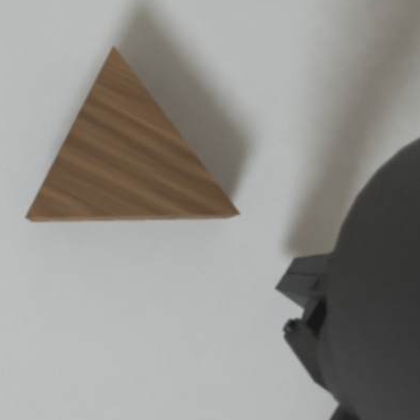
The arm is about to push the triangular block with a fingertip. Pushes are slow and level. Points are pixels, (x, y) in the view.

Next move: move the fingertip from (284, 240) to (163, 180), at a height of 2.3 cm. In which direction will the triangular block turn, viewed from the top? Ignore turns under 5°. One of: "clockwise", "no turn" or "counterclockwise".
no turn
